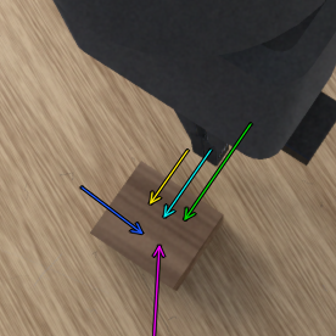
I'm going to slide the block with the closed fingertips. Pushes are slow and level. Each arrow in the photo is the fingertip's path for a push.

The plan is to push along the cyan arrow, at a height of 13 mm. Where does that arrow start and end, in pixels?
From (210, 149) to (164, 216)

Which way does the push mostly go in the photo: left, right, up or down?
down

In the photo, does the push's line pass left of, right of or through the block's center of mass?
Through it

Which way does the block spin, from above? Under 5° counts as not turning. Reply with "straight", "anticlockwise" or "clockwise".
straight
